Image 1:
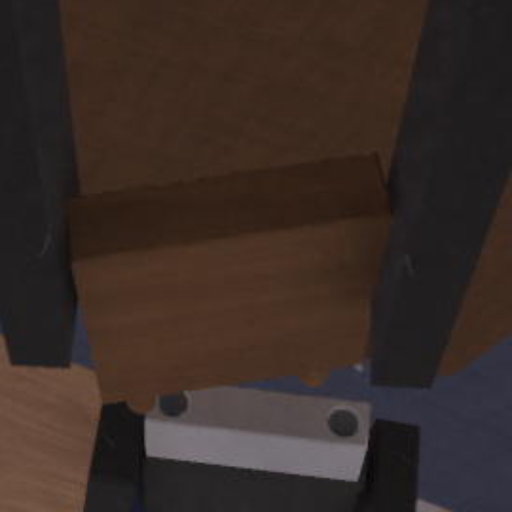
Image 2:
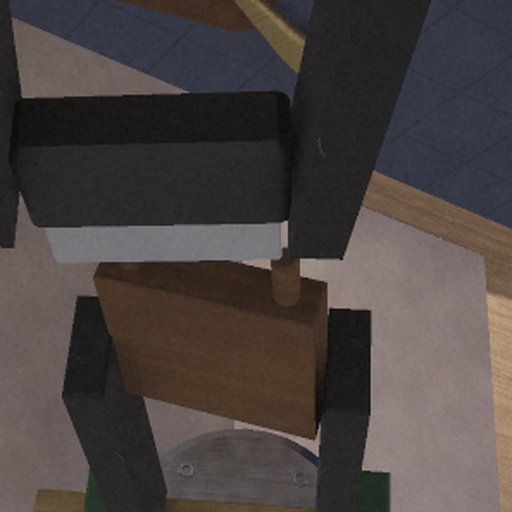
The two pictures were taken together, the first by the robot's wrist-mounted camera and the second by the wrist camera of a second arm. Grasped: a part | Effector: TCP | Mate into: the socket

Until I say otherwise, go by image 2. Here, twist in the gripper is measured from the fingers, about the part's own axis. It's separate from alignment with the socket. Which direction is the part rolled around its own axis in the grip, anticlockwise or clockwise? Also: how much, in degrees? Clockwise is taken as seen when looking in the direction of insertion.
12 degrees anticlockwise
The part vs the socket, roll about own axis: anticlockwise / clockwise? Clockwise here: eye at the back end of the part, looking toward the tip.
anticlockwise
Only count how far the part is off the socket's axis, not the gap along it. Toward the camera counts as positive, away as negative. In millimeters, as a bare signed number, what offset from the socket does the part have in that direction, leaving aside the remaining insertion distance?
-1
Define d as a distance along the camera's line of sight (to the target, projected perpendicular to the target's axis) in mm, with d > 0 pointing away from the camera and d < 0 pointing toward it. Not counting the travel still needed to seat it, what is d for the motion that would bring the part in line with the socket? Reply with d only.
-1
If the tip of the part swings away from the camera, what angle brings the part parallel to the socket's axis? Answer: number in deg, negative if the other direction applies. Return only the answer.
-6
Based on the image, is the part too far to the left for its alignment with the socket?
No
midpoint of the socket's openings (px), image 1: [258, 411]
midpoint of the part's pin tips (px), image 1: [227, 388]
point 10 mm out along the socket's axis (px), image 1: [261, 383]
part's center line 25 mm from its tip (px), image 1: [227, 325]
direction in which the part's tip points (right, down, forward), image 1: [0.01, 0.41, 0.91]
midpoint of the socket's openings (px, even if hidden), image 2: [168, 239]
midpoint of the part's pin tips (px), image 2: [202, 239]
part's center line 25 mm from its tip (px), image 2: [213, 312]
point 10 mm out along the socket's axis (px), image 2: [173, 265]
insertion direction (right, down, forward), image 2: [-0.09, -0.49, -0.87]
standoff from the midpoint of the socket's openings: 4 mm
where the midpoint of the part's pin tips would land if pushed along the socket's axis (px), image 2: [201, 229]
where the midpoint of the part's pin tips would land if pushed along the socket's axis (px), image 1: [226, 398]
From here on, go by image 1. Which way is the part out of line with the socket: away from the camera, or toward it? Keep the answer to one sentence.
It is out of line away from the camera.
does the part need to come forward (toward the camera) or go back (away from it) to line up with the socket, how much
forward, 2 mm
